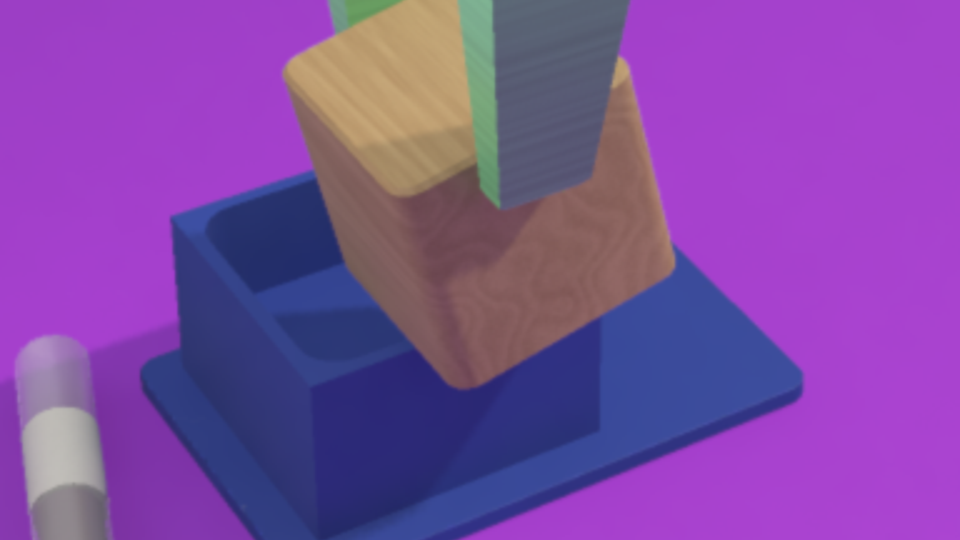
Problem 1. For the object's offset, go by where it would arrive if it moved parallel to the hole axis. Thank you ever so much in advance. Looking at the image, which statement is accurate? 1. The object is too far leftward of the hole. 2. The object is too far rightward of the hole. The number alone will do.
2
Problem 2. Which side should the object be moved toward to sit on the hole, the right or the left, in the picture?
left
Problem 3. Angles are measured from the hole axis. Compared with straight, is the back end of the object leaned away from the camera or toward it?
Toward the camera
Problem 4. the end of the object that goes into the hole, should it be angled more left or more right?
left
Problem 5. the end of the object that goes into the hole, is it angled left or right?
right
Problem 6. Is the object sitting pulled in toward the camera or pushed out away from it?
Pulled in toward the camera, 16 mm.
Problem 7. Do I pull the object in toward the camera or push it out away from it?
Push it out away from the camera, 16 mm.
